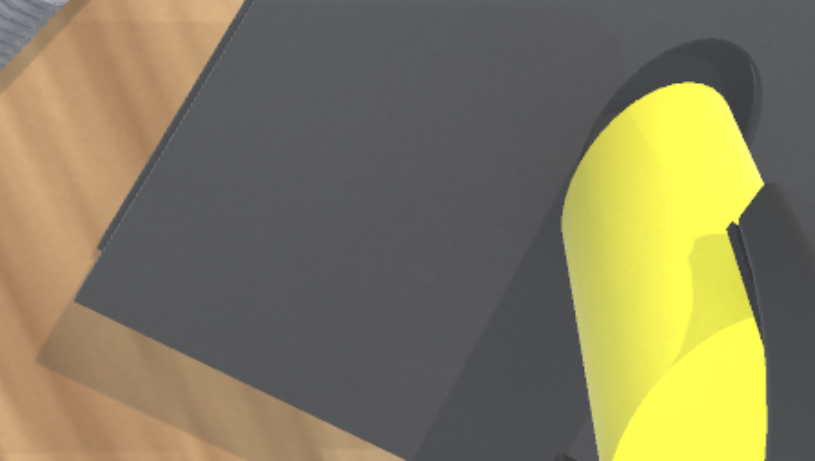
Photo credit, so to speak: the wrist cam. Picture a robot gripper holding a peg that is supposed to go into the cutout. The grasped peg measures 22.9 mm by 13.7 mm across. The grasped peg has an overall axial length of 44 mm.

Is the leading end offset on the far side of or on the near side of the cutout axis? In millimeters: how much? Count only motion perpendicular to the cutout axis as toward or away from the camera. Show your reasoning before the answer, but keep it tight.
Leading end at (647, 180), cutout at (668, 144)
Gap along the axis ≈ 1.6 mm
Pushed straight in, it lands at (645, 173)
Its miss has a component of 20.8 px to the far side
Scale that way ≈ 9.09 px/mm
Offset = 20.8 / 9.09 = 2.3 mm
Final answer: 2.3 mm to the far side
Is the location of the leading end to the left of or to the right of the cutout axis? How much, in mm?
3.1 mm left
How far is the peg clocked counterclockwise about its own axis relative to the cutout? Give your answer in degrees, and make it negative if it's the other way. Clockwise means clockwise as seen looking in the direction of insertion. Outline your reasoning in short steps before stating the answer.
Across its leading end, its midline runs from (585, 268) to (711, 89)
Matched to the cutout, that would run from (585, 268) to (711, 89)
So it's rolled about 0°
Final answer: 0
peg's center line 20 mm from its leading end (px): (675, 277)
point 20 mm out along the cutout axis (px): (699, 236)
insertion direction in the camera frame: [-0.10, -0.37, 0.93]
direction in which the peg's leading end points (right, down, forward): [-0.10, -0.37, 0.93]
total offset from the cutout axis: 3.8 mm
